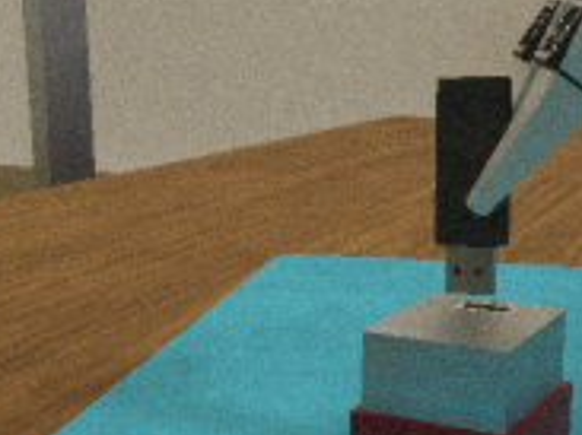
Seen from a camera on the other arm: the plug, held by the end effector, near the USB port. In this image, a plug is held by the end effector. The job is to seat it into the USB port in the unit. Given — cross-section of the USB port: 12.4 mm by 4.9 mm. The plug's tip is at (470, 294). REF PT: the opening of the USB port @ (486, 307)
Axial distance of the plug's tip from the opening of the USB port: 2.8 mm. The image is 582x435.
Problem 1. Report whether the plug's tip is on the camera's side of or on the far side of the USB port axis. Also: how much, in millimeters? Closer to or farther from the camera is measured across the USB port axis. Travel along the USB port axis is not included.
Can't tell exactly from this view: somewhere between 5.0 mm to the camera's side and 8.0 mm to the far side. I'd look again from closer, or from another side.
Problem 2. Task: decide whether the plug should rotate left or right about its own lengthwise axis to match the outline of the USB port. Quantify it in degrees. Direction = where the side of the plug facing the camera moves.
Can't tell exactly from this view: somewhere between 13° left and 18° right. I'd look again from closer, or from another side.
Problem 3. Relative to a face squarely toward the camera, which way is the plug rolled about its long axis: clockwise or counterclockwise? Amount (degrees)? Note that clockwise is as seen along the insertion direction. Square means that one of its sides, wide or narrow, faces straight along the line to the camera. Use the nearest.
Unclear from this view: probably between 44° clockwise and 13° clockwise. A closer look or another angle would help.
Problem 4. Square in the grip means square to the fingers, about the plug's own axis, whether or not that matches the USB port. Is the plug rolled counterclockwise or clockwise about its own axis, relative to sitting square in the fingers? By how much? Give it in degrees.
Unclear from this view: somewhere between 33° clockwise and 2° clockwise. I'd look again from closer, or from another side.
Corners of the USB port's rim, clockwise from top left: (459, 306), (466, 302), (513, 308), (506, 312)
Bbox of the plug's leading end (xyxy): [444, 292, 496, 295]
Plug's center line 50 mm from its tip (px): (474, 90)
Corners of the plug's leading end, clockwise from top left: (444, 293), (451, 292), (496, 294), (491, 295)
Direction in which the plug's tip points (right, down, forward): [-0.01, 1.00, 0.07]
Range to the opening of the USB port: 26.5 cm
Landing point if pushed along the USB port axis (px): (470, 304)
